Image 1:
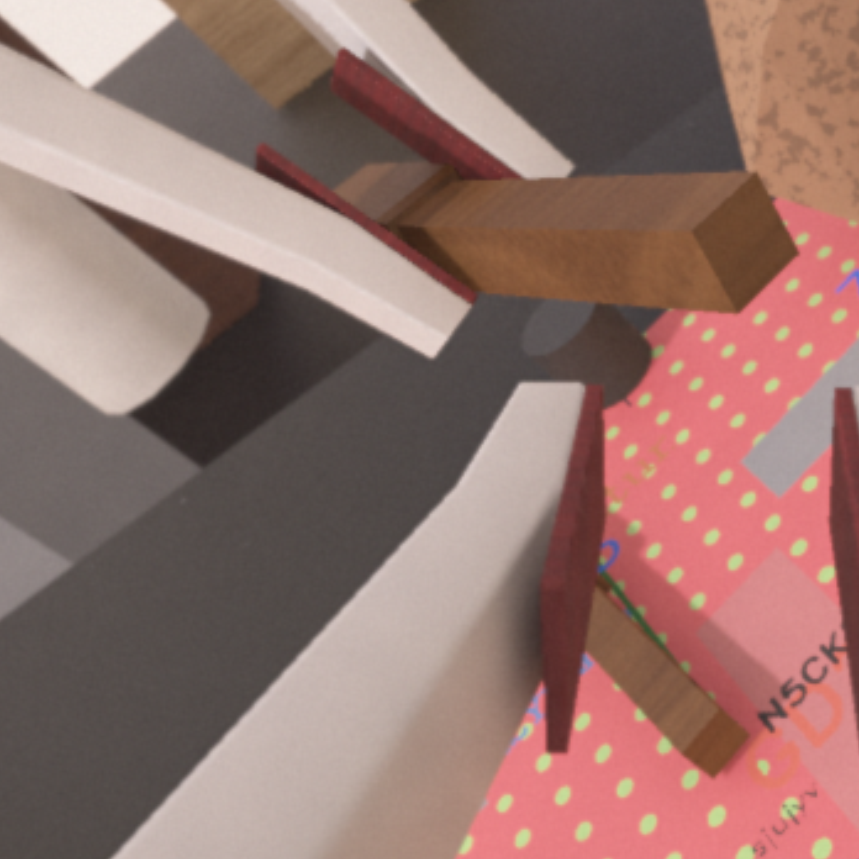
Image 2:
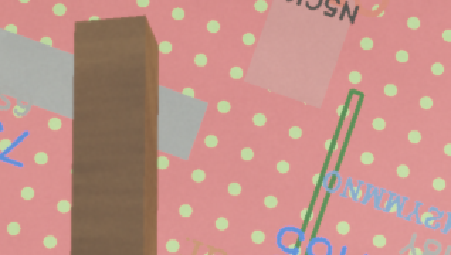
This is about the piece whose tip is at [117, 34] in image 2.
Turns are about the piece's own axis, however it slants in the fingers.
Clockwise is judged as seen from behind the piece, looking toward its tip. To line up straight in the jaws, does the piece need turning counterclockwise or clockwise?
Clockwise
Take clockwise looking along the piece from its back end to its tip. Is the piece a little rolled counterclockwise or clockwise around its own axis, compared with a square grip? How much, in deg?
14 degrees counterclockwise
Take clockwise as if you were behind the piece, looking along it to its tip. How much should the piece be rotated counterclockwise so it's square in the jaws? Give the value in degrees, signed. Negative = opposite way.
-14
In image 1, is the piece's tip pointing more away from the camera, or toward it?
Toward
